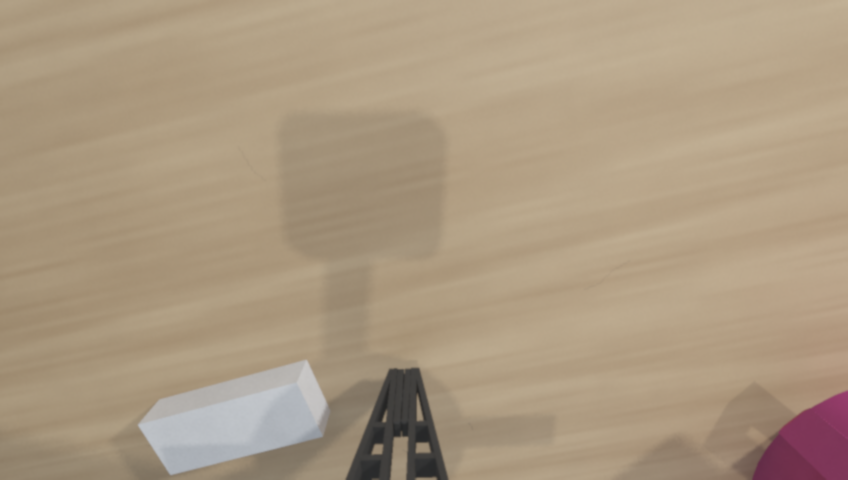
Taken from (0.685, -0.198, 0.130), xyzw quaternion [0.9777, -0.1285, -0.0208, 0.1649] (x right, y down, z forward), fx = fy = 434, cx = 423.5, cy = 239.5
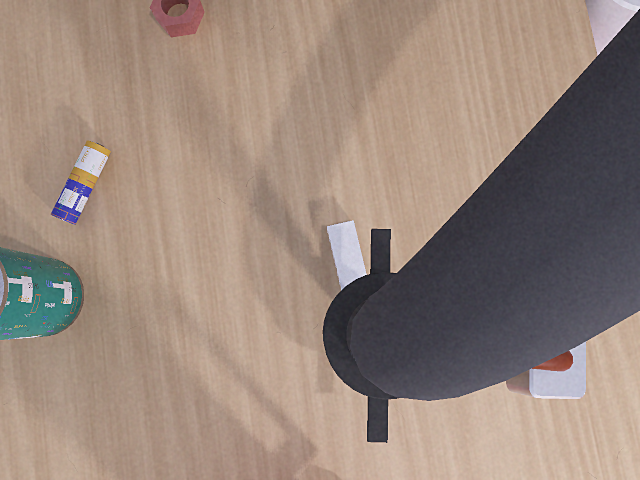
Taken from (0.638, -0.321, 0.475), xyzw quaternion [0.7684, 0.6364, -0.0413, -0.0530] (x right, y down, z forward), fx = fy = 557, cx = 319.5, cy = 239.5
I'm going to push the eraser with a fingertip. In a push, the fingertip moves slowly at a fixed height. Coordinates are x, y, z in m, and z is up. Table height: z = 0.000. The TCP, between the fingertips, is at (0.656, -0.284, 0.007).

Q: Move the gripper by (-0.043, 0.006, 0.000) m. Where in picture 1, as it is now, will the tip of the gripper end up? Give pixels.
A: (278, 389)

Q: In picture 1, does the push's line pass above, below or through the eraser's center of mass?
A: Above it

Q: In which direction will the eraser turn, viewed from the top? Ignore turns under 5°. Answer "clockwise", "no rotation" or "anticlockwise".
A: anticlockwise
